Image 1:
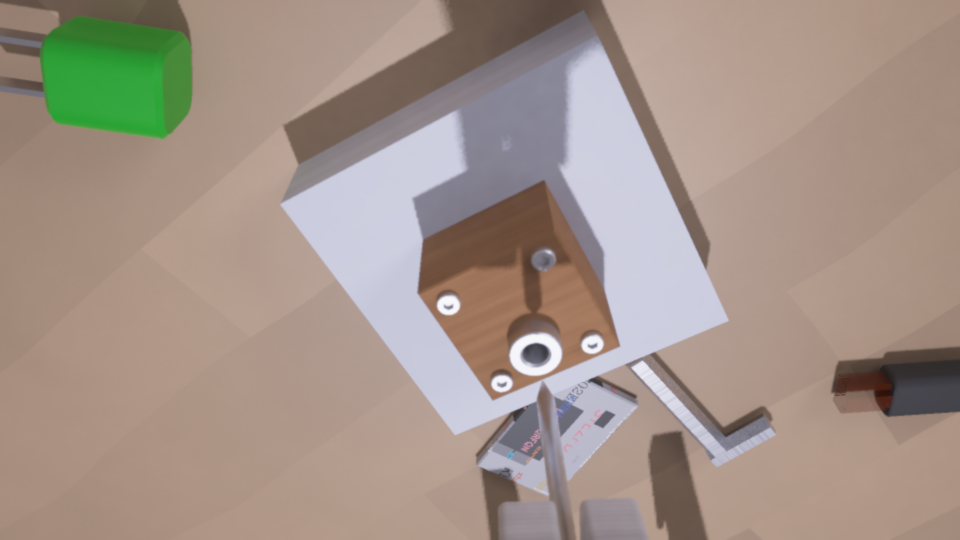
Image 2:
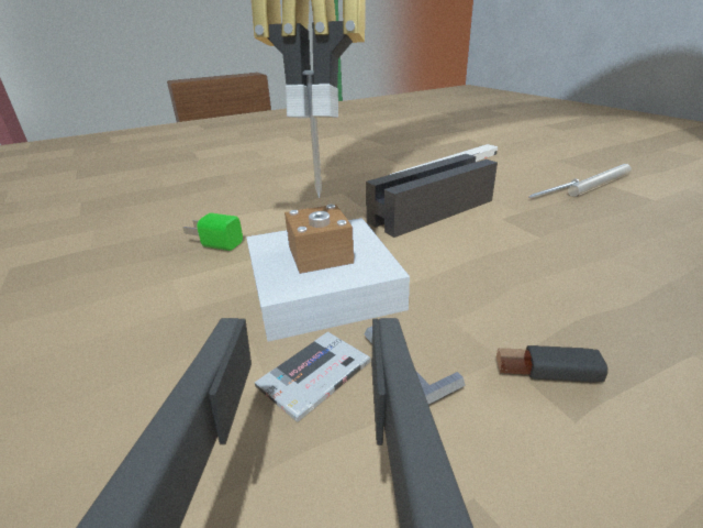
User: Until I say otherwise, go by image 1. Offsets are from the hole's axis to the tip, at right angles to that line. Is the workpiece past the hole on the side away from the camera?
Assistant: No

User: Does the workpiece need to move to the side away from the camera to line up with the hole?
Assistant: Yes

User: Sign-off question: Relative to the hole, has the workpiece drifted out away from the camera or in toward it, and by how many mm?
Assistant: In toward the camera, 0.8 mm

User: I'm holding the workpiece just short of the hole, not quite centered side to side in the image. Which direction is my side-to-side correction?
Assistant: Leftward.
